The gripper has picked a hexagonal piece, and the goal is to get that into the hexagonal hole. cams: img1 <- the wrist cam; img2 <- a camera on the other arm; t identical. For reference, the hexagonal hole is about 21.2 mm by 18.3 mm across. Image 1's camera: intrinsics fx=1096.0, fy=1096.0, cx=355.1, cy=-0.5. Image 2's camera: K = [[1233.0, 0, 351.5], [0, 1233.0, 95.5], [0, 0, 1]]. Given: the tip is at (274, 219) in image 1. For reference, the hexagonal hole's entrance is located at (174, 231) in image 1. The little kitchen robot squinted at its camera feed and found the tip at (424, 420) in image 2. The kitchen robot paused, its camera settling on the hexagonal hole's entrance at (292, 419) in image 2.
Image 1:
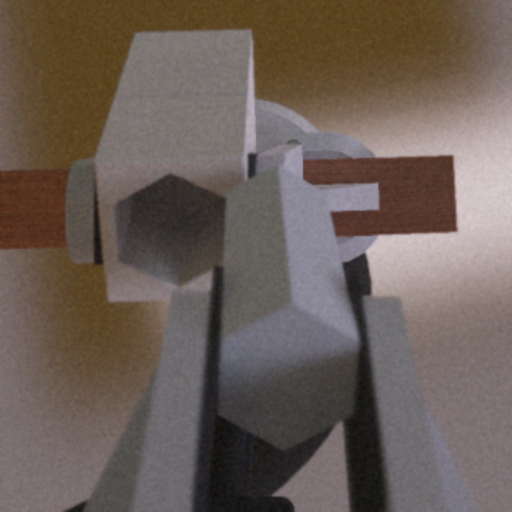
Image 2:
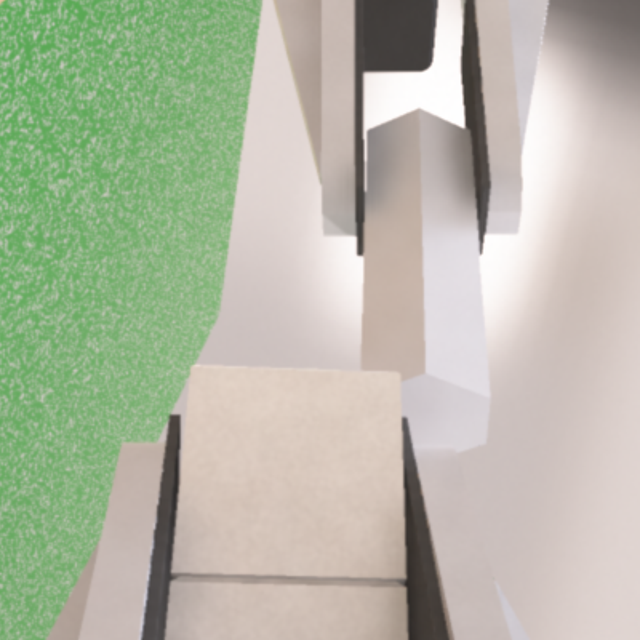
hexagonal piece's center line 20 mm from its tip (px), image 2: (421, 297)
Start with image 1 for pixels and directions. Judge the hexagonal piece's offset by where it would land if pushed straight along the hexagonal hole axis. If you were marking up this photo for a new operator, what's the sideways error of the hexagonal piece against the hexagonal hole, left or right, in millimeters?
Right, 16 mm
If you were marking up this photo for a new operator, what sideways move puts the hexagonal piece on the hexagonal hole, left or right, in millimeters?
Left, 16 mm
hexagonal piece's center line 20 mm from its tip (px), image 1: (279, 271)
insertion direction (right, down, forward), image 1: [-0.07, -0.35, 0.94]
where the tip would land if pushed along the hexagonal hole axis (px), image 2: (424, 434)
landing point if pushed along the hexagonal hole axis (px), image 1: (274, 213)
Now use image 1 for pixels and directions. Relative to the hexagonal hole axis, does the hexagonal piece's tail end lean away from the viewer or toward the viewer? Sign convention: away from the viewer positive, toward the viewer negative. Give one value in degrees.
-10.5
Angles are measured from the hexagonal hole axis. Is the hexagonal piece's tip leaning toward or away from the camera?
It's leaning away from the camera.
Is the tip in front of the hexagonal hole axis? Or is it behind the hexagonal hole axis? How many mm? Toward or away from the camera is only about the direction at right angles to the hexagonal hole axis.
5 mm in front
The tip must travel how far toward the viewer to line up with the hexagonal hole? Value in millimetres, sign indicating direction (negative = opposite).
-5
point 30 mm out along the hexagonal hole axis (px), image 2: (299, 214)
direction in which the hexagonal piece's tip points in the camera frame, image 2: [-0.03, 0.63, -0.78]
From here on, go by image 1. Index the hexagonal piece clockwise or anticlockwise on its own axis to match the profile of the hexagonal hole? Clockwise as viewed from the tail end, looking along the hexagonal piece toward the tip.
anticlockwise
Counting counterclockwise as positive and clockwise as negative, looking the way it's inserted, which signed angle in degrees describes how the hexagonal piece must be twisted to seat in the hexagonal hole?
4.9°
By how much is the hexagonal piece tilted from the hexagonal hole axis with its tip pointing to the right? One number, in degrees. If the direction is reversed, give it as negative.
-1.0
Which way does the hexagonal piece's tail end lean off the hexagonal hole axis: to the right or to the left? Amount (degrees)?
1.0° right
